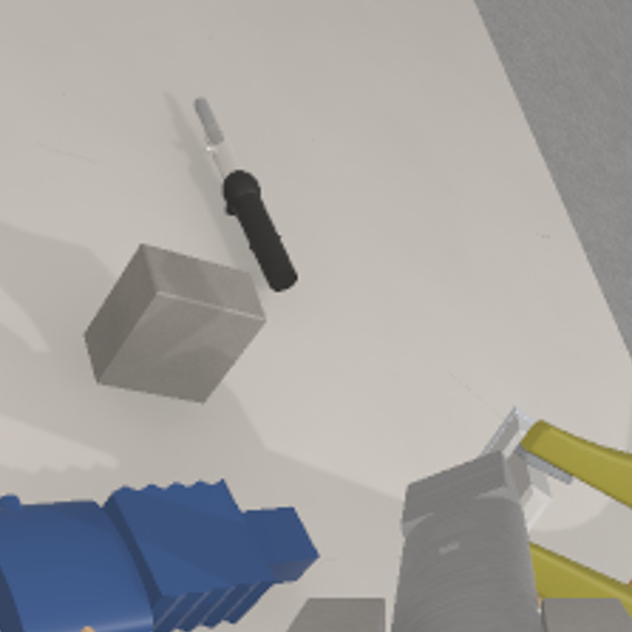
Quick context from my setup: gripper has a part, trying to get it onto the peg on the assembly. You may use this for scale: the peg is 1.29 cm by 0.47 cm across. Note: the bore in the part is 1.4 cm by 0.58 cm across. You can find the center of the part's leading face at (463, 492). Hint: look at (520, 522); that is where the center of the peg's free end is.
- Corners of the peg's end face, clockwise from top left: (532, 494), (543, 502), (508, 549), (498, 541)
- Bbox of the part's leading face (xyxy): [405, 448, 520, 534]
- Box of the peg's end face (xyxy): [498, 494, 543, 549]

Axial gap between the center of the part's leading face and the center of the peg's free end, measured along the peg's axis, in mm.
Can't tell exactly when looking along the axis: roughly 0 to 18 mm. A side view would settle it.
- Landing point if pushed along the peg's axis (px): (463, 489)
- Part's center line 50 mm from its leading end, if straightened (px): (461, 571)
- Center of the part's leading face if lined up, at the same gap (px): (521, 525)

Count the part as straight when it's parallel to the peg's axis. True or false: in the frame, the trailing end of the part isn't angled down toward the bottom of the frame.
False

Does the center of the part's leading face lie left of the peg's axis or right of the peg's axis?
Left

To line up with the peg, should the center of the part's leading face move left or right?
Right

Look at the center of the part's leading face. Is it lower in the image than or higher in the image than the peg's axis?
Higher

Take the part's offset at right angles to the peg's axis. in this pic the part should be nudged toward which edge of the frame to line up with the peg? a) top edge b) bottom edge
b

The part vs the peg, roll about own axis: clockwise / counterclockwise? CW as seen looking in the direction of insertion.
Clockwise

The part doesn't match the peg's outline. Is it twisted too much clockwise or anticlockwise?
clockwise
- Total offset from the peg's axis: 12 mm
